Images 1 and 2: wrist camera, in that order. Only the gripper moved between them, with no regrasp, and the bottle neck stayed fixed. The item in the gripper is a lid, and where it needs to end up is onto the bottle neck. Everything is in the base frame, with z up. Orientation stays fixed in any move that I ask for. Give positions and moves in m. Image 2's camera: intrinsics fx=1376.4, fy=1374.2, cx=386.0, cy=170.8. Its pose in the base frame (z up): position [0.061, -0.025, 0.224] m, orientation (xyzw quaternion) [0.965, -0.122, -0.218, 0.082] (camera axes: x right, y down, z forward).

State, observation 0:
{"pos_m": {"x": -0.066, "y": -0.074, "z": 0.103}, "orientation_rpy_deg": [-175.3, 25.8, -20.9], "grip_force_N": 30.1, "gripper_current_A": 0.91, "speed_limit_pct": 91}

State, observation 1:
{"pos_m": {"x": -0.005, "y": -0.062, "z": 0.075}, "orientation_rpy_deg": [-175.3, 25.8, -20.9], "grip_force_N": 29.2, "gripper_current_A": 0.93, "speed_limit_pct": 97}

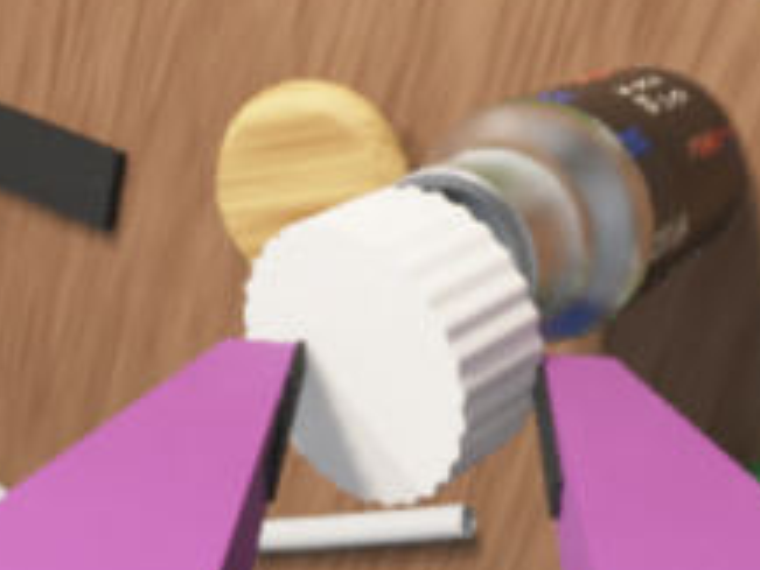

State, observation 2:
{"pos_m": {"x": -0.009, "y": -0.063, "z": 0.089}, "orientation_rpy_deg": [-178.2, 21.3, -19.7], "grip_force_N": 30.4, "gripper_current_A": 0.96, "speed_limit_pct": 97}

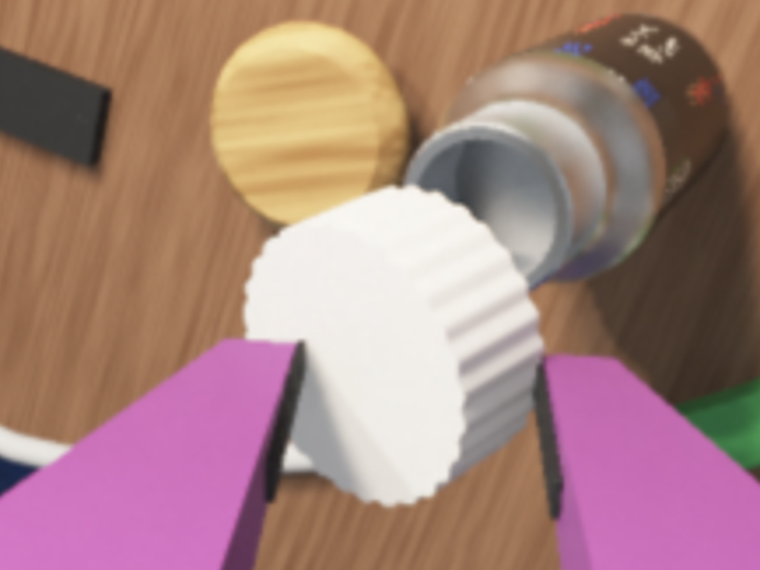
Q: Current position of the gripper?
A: {"x": -0.009, "y": -0.063, "z": 0.089}
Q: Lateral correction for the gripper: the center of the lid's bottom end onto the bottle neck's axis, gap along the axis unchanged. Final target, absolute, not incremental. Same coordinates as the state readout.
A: {"x": -0.015, "y": -0.058, "z": 0.089}
